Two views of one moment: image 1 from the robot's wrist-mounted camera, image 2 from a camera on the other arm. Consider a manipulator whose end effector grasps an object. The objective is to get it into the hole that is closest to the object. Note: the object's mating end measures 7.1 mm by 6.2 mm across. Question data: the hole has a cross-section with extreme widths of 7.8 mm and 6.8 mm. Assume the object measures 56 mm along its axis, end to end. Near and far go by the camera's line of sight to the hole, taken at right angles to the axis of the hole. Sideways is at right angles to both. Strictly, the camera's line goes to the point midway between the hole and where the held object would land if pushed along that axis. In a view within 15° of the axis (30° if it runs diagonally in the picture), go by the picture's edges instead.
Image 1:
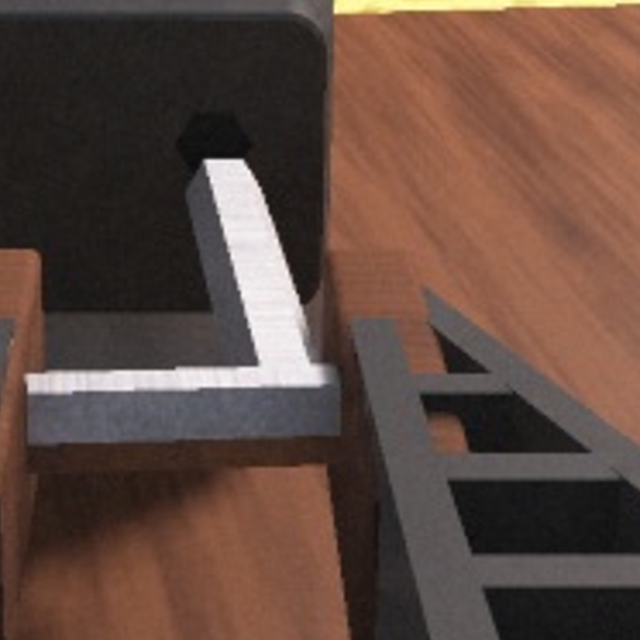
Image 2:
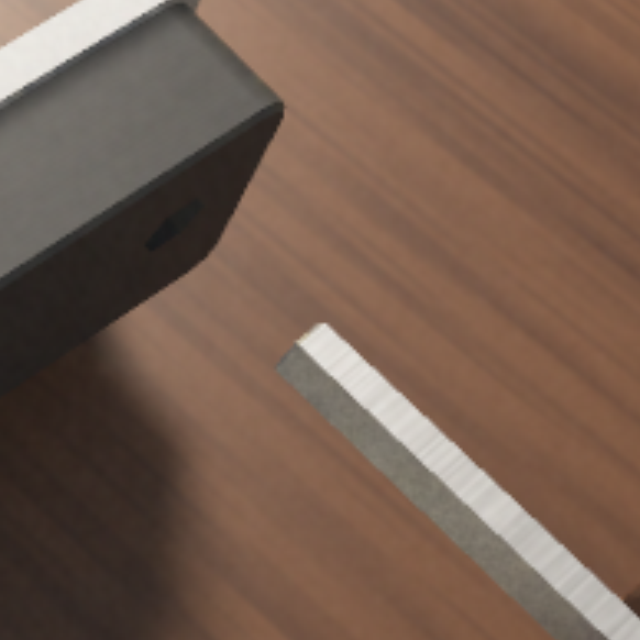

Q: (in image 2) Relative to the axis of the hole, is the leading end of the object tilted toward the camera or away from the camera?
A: toward

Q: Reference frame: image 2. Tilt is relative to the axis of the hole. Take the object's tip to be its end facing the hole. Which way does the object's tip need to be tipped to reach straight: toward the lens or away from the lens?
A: Away from the lens, by 2°.

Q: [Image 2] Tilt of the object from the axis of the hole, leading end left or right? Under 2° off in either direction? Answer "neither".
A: left

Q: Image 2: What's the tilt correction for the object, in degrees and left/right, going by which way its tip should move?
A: 4° right

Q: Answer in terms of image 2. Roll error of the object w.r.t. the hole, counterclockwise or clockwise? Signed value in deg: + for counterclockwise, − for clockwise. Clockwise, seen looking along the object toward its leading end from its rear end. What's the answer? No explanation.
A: 0

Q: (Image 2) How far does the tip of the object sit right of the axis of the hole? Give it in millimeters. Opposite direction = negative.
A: +0.9

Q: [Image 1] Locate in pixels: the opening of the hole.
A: [213, 145]

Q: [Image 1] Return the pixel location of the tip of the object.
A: [222, 189]

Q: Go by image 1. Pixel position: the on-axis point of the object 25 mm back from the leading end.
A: [249, 281]

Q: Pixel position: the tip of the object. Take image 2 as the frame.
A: [298, 345]

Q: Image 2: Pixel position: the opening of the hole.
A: [174, 225]

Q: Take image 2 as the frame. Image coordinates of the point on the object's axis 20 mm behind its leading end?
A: [466, 505]

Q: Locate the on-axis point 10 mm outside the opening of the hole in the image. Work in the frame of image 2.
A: [245, 302]

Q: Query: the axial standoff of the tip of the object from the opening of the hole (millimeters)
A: 16.3

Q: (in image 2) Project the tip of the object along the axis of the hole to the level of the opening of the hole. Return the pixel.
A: [180, 218]

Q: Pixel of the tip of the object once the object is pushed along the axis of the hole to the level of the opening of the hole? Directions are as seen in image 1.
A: [220, 139]

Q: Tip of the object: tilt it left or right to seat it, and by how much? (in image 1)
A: Right by 4°
